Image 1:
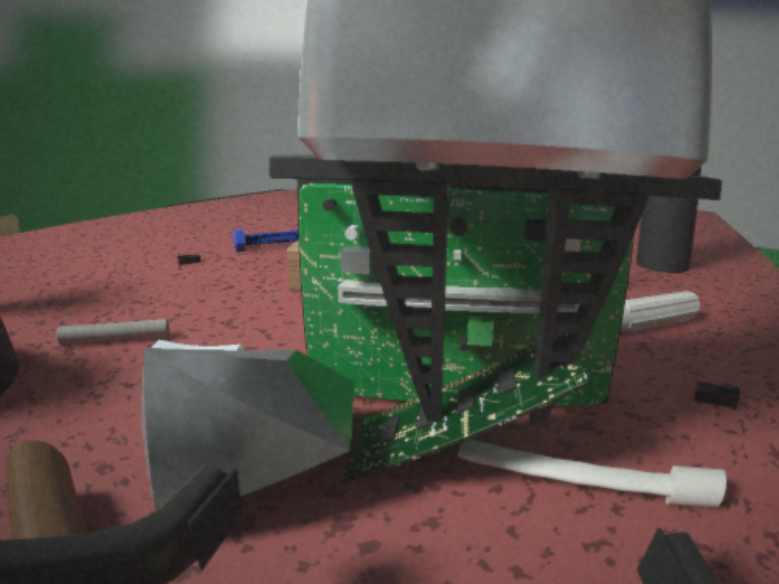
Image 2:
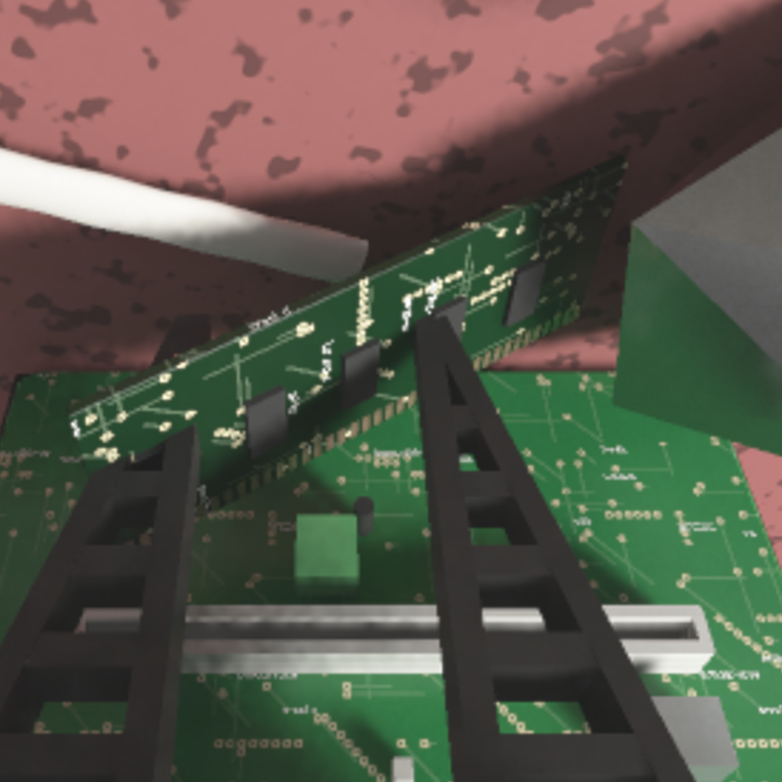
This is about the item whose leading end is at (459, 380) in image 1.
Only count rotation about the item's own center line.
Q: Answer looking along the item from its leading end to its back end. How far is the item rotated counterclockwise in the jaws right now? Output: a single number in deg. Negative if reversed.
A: -31
